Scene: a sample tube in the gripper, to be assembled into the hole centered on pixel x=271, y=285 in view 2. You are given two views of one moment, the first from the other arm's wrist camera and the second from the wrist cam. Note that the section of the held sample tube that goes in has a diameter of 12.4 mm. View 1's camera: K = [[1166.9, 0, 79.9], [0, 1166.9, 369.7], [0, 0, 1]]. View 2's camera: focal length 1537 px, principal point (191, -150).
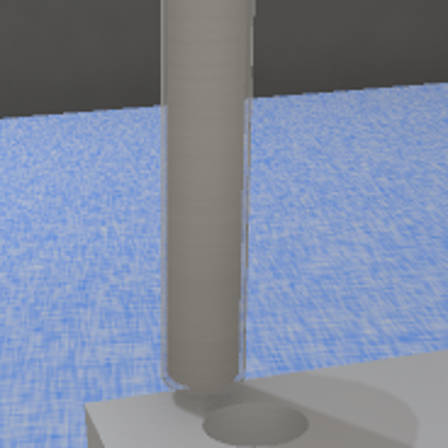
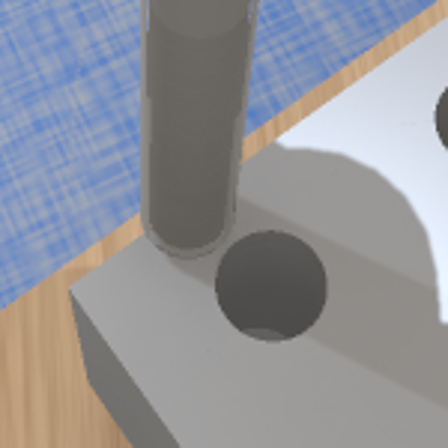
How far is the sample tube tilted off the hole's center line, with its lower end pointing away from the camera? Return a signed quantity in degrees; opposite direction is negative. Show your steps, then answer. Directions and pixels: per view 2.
If it were straight, the sample tube would be seen about 20° from end-on
It's seen about 25° from end-on
Its back end leans 25 - 20 = 5° farther from the camera, so its lower end points closer to the camera
Answer: -5

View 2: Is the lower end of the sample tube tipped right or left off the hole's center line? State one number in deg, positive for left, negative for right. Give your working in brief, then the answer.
Lower end at (187, 216)
30 mm back along its center line: (193, 107)
If it were straight, that would be at (186, 125)
The difference has a component of 5.4 px right
At about 8.61 px/mm, that's 5.4 / 8.61 = 0.6 mm
Its back end leans asin(0.6 / 30) = 1° that way, so its lower end points left
Answer: 1

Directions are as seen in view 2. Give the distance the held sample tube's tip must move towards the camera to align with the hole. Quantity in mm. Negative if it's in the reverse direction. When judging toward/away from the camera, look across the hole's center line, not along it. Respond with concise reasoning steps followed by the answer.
View 2: lower end at (187, 216), hole at (271, 285)
View 1: lower end at (202, 382), hole at (255, 424)
Let g be the gap along the axis, d the offset away from view 2's camera, and s the offset to the right in view 2
s ≈ -11.5 mm
In view 2 it looks 6.8 mm out along the axis: 0.31 g + 0.95 d + 0.09 s = 6.8
In view 1 it looks 6.4 mm out along the axis: 0.91 g + 0.39 d - 0.17 s = 6.4
Solving: g = 1.6 mm, d = 7.7 mm
Answer: 7.7

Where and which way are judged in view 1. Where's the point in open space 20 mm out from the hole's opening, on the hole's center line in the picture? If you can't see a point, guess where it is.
(251, 287)

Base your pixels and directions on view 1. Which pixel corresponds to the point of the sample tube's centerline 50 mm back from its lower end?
(206, 31)

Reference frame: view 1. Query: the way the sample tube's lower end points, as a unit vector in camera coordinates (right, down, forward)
[0.02, 0.95, 0.32]

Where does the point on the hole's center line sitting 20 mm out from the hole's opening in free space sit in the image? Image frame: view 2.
(278, 231)

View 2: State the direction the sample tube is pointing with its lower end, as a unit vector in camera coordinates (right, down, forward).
[-0.03, 0.61, 0.79]

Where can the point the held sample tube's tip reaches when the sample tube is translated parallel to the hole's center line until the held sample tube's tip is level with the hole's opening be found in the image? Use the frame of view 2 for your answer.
(187, 221)

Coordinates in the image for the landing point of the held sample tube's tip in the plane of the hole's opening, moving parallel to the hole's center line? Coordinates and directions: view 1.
(203, 391)

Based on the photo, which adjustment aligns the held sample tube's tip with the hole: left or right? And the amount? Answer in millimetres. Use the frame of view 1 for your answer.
Right, 7.3 mm

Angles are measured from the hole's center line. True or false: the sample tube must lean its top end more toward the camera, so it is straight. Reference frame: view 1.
True
